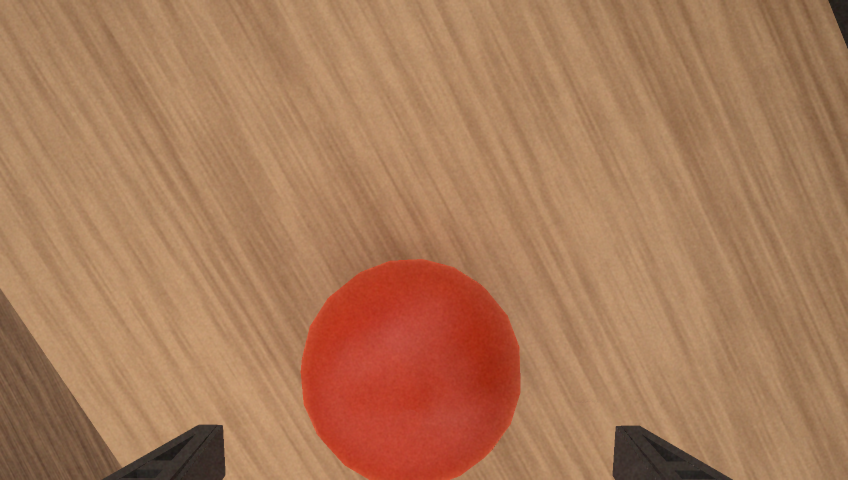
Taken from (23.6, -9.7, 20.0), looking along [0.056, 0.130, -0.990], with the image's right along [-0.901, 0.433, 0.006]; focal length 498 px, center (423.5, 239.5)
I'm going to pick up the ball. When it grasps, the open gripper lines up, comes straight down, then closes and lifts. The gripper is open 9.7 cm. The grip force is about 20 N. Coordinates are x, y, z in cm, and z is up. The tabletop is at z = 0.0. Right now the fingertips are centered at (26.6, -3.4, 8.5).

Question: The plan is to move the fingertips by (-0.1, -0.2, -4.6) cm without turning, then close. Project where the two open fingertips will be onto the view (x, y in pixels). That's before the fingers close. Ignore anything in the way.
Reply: (275, 367) and (560, 368)

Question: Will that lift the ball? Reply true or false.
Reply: true

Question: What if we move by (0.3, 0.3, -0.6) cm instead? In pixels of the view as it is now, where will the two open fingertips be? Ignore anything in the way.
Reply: (227, 449) and (596, 450)

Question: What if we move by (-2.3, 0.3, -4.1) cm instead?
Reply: (339, 357) and (632, 358)

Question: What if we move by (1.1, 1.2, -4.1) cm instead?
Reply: (261, 424) and (551, 425)

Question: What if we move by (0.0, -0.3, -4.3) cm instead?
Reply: (271, 371) and (561, 372)

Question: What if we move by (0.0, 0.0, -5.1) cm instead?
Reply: (282, 368) and (557, 369)

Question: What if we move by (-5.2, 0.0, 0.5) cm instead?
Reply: (411, 371) and (824, 372)
